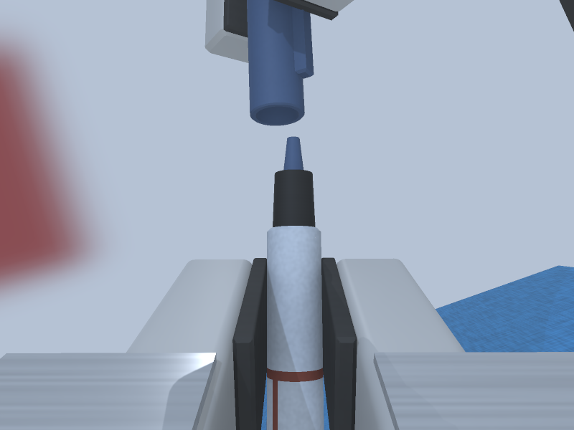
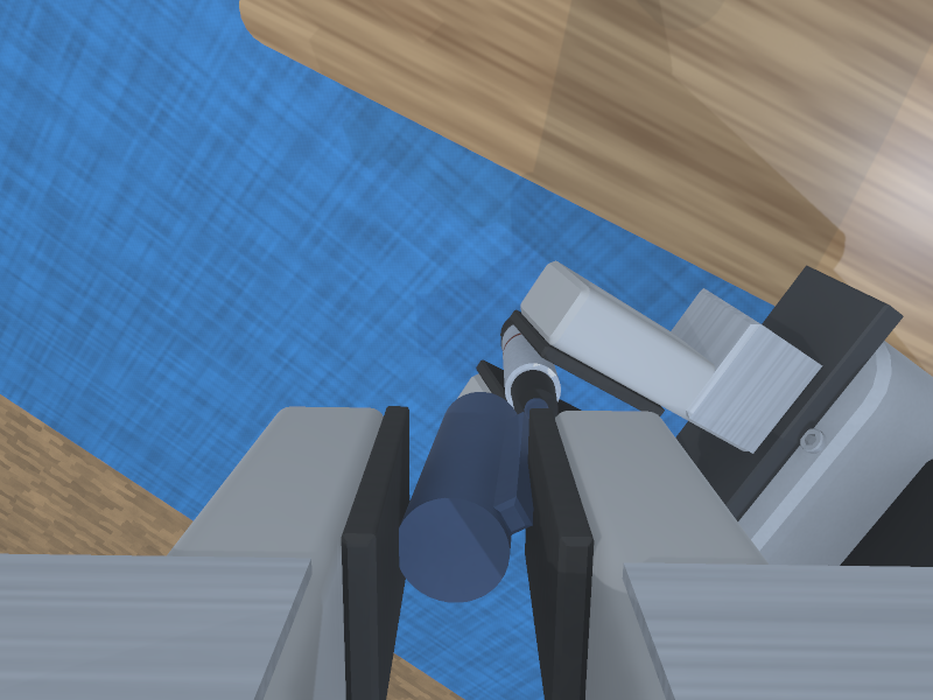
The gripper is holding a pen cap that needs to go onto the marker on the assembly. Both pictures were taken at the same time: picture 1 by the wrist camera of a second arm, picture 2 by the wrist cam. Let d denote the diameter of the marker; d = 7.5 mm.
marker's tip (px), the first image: (293, 138)
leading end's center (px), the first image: (277, 115)
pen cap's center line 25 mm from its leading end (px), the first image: (272, 4)
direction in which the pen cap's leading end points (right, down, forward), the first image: [0.04, 0.98, -0.20]
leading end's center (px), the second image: (481, 429)
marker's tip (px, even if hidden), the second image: (539, 423)
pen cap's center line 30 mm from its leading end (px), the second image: (457, 530)
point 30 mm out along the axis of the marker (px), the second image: (555, 514)
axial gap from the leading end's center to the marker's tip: 7.2 mm
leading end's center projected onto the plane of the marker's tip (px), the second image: (482, 412)
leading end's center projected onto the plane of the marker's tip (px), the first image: (277, 150)

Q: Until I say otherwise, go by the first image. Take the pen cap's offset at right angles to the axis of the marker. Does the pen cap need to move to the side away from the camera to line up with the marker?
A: No

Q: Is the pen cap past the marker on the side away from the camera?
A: Yes

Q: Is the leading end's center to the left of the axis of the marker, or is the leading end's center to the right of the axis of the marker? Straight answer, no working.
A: left

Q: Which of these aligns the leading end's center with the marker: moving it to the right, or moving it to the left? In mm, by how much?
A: right, 3.0 mm

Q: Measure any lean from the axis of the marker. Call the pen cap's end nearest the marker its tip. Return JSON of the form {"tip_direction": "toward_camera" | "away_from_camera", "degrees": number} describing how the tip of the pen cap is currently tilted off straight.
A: {"tip_direction": "toward_camera", "degrees": 3}

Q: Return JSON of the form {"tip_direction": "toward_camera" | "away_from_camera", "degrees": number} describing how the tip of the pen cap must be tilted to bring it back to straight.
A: {"tip_direction": "away_from_camera", "degrees": 3}

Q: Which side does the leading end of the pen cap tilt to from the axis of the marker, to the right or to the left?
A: right

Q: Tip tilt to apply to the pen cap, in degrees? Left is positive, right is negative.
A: +2°

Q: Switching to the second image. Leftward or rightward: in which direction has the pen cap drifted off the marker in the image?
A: Leftward

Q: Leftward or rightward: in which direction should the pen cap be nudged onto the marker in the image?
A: Rightward
